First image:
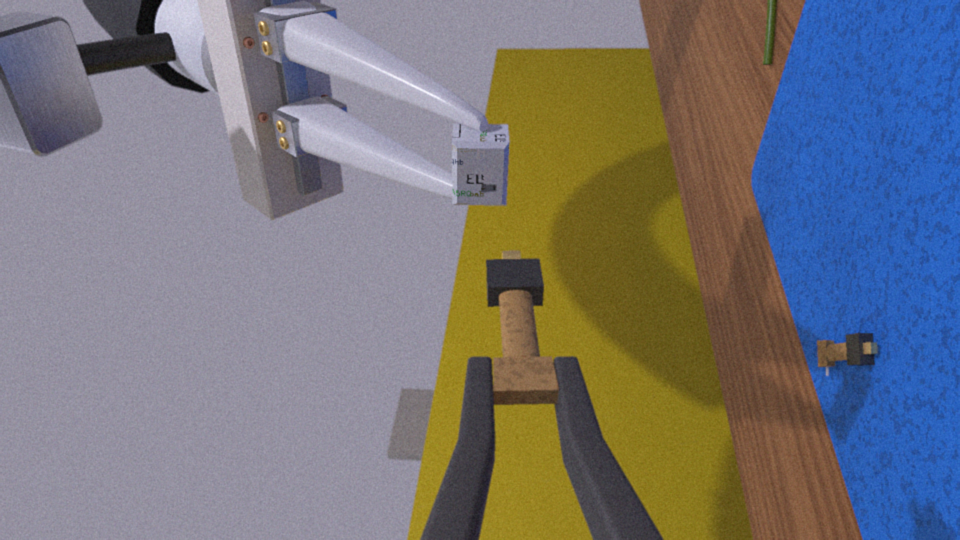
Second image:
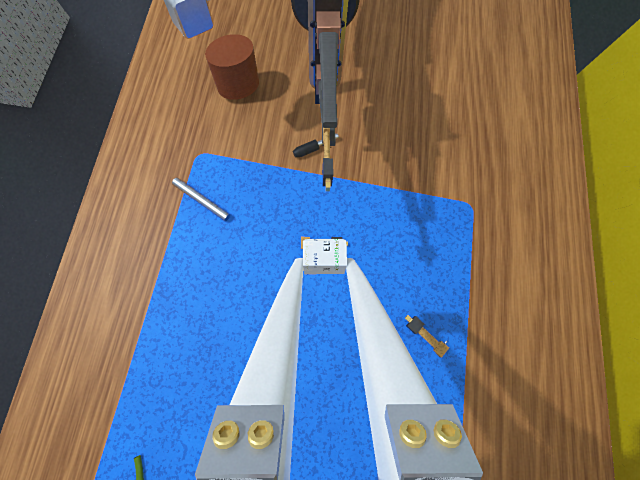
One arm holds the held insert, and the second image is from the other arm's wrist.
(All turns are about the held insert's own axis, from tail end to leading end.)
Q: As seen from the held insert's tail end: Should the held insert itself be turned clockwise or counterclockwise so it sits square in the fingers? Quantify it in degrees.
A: clockwise, 1.2°
